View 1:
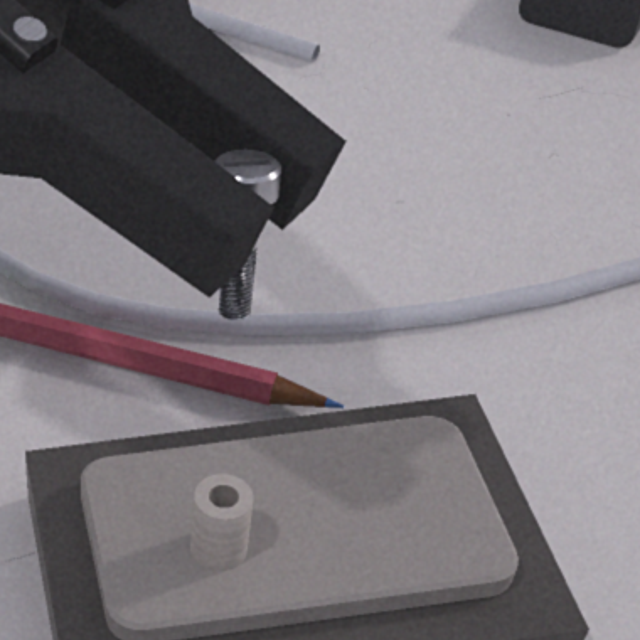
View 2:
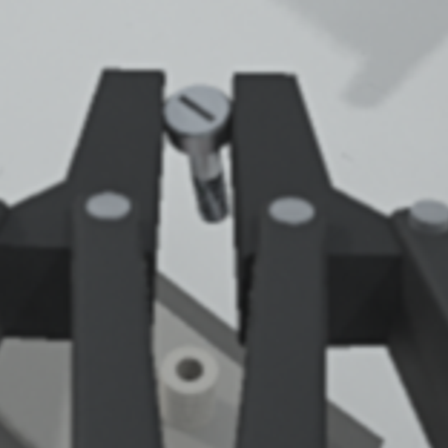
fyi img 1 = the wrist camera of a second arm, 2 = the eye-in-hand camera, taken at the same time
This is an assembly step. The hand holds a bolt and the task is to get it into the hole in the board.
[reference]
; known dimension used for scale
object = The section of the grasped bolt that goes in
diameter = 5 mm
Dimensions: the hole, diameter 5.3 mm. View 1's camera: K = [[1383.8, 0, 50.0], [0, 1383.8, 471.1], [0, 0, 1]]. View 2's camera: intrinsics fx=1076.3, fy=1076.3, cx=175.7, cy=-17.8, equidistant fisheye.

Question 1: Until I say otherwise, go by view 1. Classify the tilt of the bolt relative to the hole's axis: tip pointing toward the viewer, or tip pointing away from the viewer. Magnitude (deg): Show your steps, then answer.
Tip at (234, 312)
20 mm back along its center line: (244, 192)
If it were straight, that would be at (244, 205)
The difference has a component of 14.5 px away from the viewer
At about 4.49 px/mm, that's 14.5 / 4.49 = 3.2 mm
Its top leans asin(3.2 / 20) = 9° that way, so its tip points toward the viewer
Answer: toward, 9 degrees
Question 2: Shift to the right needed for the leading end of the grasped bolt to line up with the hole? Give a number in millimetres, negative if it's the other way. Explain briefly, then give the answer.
Tip at (234, 312), hole at (223, 496)
Gap along the axis ≈ 45.4 mm
Pushed straight in, it lands at (216, 506)
Its miss has a component of 6.4 px to the left
Scale that way ≈ 5.77 px/mm
Offset = 6.4 / 5.77 = 1.1 mm
Answer: +1.1
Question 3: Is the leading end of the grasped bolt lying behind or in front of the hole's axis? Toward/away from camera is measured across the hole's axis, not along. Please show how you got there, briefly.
View 1: tip at (234, 312), hole at (223, 496)
View 2: tip at (214, 212), hole at (189, 369)
Let g be the gap along the axis, d the offset away from view 1's camera, and s the offset to the right in view 1
s ≈ -1.1 mm
In view 1 it looks 27.5 mm out along the axis: 0.65 g + 0.76 d = 27.5
In view 2 it looks 24.0 mm out along the axis: 0.52 g - 0.45 d + 0.72 s = 24.0
Solving: g = 45.4 mm, d = -2.6 mm
Answer: in front
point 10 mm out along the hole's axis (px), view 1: (227, 458)
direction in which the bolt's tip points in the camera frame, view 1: [0.01, 0.77, 0.64]
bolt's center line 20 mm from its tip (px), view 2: (200, 129)
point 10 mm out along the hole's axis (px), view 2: (190, 340)
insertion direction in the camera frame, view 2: [-0.01, 0.79, 0.61]
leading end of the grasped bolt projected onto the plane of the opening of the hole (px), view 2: (203, 368)
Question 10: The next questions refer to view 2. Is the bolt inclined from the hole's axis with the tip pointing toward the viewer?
no
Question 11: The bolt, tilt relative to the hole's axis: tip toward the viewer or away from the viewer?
away
